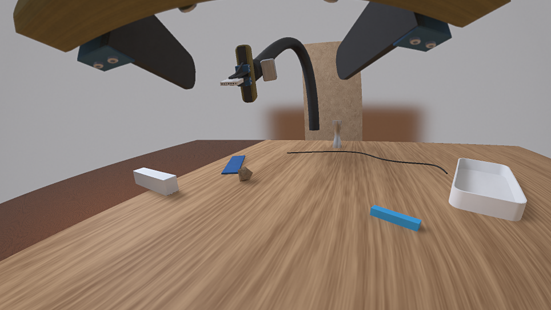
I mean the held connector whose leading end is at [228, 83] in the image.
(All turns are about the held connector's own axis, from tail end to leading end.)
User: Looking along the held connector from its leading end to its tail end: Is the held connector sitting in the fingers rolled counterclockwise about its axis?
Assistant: no
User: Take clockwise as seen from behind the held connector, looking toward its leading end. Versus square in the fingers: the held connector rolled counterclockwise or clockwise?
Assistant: counterclockwise
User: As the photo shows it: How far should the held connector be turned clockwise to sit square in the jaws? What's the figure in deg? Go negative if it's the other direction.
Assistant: -5.0
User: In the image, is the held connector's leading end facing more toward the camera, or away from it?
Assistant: toward
